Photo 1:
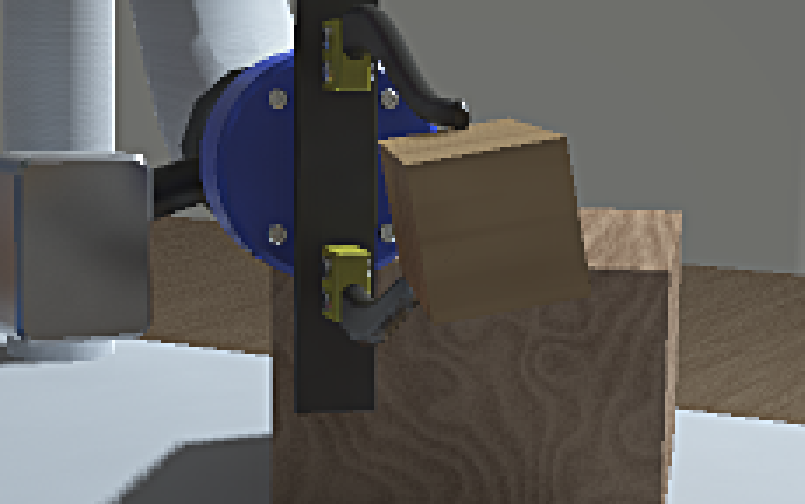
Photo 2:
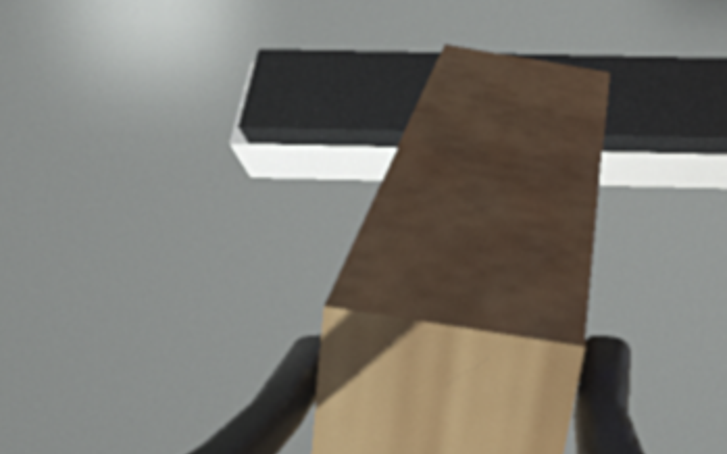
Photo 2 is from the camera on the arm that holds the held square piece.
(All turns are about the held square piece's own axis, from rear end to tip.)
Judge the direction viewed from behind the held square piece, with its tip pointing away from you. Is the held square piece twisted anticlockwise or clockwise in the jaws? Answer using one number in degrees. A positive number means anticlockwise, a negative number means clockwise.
-10
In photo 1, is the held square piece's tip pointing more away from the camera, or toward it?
toward
